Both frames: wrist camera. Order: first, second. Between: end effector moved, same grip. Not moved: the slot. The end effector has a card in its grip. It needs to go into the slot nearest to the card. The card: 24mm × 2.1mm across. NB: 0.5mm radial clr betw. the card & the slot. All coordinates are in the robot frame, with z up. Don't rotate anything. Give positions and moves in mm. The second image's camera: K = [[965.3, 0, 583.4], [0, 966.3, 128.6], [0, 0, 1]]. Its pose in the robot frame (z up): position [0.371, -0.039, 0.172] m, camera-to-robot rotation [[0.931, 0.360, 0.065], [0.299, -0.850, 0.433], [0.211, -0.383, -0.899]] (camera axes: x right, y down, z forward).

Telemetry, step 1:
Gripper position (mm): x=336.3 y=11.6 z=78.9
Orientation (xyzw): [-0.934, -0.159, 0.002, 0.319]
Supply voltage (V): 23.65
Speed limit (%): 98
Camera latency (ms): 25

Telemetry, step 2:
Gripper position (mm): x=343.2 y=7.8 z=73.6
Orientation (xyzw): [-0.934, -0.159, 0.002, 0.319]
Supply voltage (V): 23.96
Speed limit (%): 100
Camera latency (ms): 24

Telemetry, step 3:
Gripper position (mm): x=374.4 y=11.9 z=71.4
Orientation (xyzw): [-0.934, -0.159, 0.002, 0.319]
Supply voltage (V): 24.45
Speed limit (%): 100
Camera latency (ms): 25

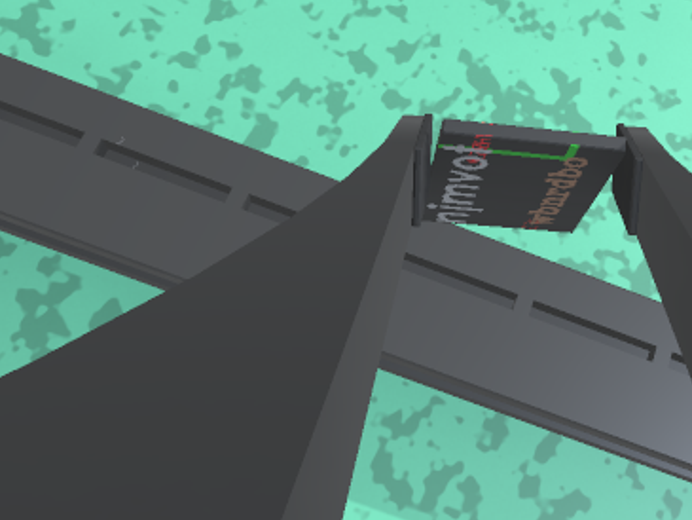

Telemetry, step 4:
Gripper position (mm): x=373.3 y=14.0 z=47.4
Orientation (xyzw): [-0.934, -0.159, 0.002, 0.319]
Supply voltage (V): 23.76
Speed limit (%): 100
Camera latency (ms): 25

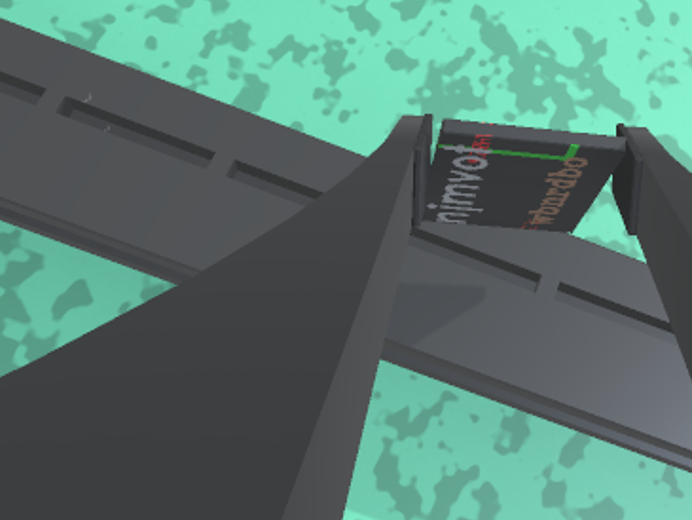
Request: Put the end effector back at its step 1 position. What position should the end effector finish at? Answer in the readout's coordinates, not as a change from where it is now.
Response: x=336.3 y=11.6 z=78.9
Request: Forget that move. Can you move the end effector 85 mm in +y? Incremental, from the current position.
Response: x=0.0 y=85.0 z=0.0
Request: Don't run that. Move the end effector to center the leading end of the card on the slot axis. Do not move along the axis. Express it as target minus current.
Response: x=-2.4 y=-4.3 z=0.0
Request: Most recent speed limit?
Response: 100%
